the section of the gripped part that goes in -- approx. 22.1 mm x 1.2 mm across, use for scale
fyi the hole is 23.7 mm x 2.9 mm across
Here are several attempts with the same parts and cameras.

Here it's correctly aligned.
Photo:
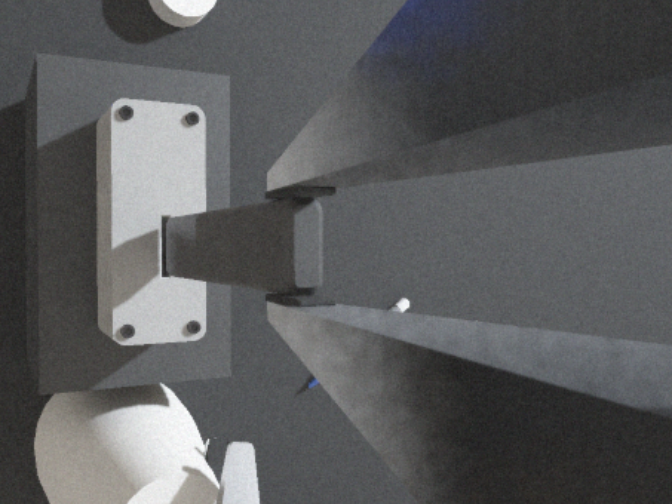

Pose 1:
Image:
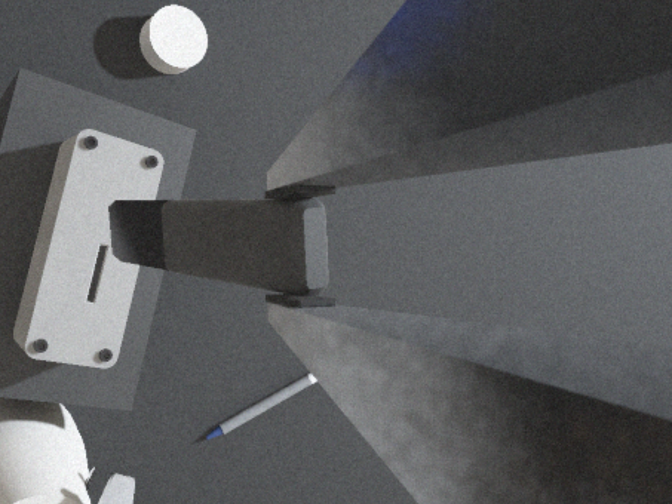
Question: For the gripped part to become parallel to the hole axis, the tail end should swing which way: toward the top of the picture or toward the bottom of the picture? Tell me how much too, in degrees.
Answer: 1.9° up
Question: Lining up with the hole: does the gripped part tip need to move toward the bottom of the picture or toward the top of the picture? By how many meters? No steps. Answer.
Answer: 0.018 m down
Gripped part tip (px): [111, 230]
